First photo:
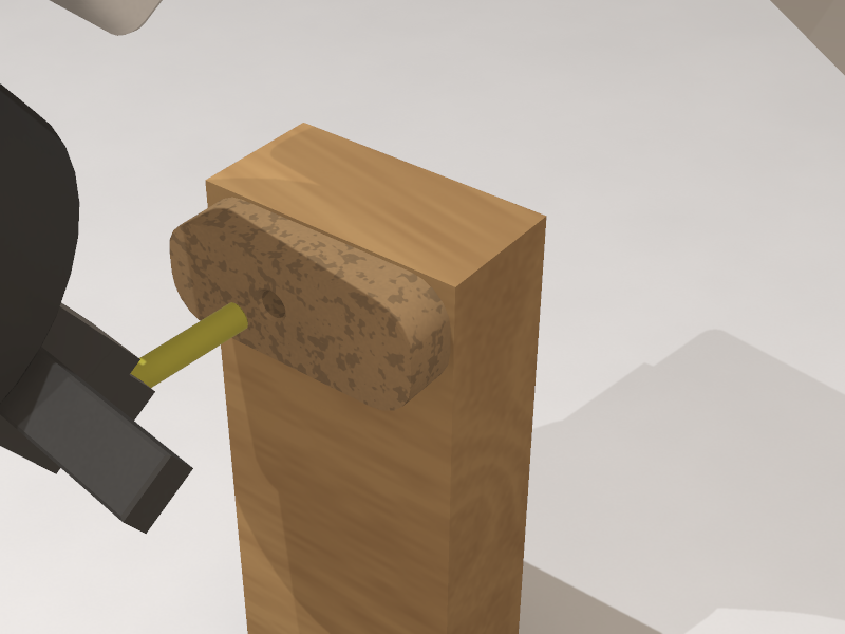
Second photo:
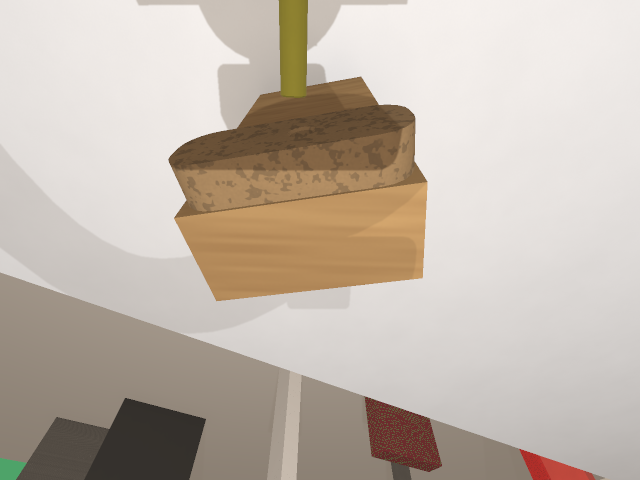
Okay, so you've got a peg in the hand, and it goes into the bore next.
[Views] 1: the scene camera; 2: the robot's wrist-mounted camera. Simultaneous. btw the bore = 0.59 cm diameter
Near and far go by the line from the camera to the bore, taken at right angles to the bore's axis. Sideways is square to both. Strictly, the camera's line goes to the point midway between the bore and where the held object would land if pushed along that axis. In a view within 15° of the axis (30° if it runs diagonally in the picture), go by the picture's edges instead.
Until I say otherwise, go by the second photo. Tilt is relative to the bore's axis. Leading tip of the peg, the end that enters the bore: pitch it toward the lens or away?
Away
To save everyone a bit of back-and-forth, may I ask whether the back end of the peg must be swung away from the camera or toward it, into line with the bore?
Toward
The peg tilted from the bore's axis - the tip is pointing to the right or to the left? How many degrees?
12° left
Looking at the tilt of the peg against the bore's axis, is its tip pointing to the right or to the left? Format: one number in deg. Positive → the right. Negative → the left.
-12
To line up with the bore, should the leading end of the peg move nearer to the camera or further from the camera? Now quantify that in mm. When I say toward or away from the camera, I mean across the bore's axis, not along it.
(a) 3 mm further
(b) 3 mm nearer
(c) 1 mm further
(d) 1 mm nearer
a
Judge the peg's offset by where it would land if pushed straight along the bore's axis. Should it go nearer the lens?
No
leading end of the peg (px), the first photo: (239, 314)
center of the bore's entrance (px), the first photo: (271, 306)
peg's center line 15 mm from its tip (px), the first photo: (173, 355)
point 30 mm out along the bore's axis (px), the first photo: (157, 385)
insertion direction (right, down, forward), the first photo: [0.60, -0.47, 0.65]
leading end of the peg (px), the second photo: (293, 96)
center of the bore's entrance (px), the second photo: (301, 131)
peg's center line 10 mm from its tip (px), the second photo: (293, 42)
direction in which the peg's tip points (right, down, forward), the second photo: [-0.03, 0.87, 0.49]
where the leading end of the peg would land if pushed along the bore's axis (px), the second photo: (300, 135)
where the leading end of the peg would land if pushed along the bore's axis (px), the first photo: (270, 293)
